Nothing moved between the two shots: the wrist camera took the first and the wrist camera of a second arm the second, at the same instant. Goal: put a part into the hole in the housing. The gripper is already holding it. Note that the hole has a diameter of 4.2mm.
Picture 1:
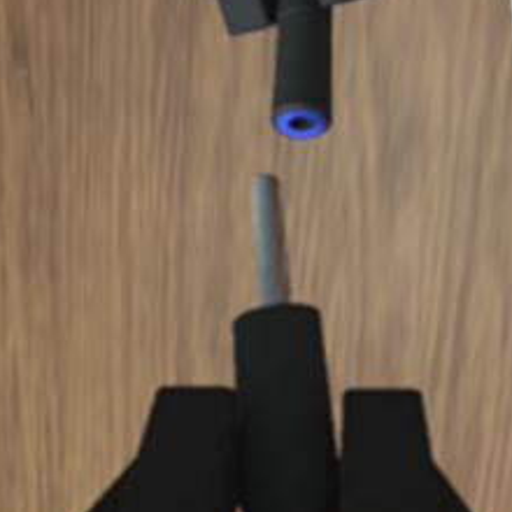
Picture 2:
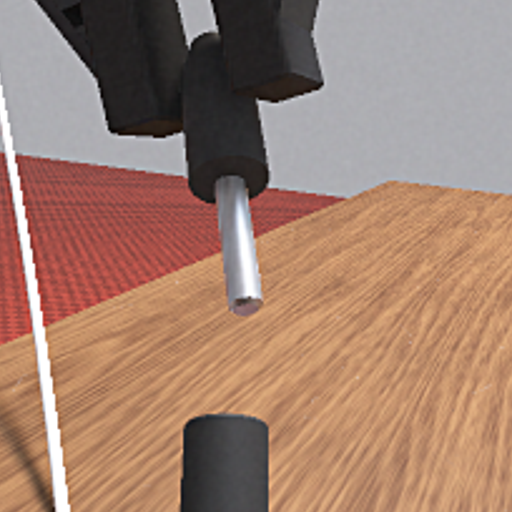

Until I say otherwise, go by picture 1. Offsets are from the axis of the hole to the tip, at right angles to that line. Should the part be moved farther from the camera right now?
Yes

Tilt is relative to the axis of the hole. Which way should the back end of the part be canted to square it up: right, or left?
It should be canted left.

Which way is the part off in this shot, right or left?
It's off to the left.
